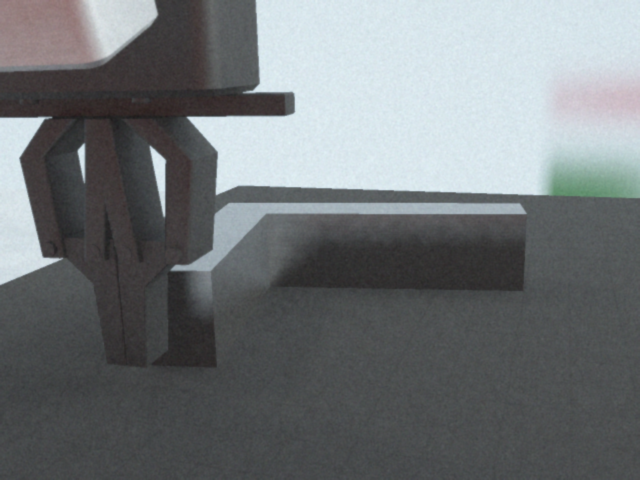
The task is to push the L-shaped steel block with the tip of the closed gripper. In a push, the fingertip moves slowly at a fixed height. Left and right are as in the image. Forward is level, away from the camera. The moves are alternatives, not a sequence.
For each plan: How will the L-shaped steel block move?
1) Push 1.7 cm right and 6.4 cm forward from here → It slides, and turns clockwise by about 15° (seen from above).
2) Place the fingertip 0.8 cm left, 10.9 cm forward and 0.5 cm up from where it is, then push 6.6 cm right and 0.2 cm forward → It slides, and turns clockwise by about 20° (seen from above).
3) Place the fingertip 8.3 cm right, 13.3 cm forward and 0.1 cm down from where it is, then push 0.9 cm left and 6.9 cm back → It slides, and turns clockwise by about 25° (seen from above).
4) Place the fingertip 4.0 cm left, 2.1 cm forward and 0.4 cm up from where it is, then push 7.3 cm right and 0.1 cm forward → It slides, and turns counterclockwise by about 20° (seen from above).
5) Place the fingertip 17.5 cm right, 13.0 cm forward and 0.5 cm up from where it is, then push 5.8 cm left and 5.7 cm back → It slides, and turns clockwise by about 20° (seen from above).
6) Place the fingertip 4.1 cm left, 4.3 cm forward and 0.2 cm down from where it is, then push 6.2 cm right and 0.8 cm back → It slides, and turns counterclockwise by about 15° (seen from above).
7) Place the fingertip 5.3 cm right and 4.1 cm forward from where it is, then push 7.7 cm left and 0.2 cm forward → It slides, and turns clockwise by about 30° (seen from above).
